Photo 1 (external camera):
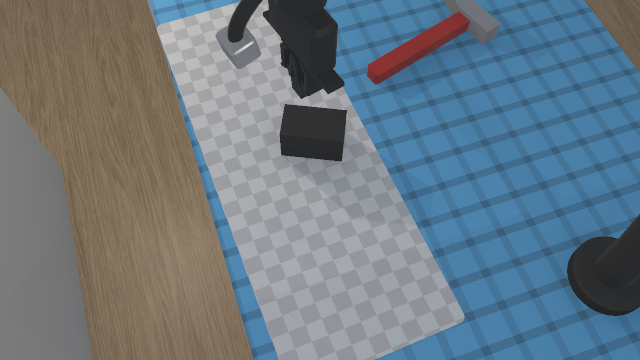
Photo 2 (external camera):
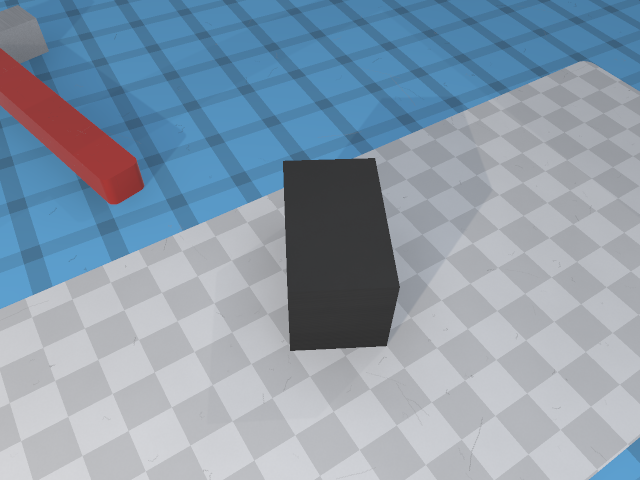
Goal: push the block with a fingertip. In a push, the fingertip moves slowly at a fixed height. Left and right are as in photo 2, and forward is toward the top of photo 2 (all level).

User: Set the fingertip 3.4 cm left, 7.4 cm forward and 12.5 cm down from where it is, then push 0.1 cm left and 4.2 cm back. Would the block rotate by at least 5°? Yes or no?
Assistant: No
